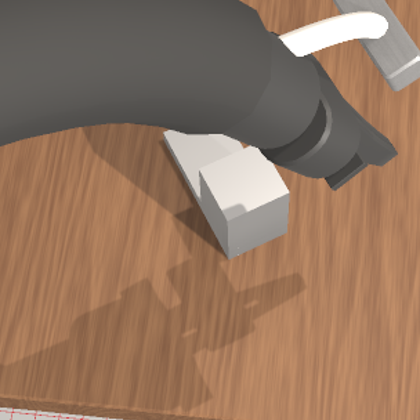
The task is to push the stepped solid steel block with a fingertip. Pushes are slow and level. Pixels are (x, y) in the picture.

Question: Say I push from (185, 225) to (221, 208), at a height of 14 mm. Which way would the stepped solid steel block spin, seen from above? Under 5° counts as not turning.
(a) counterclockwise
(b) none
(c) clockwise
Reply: b
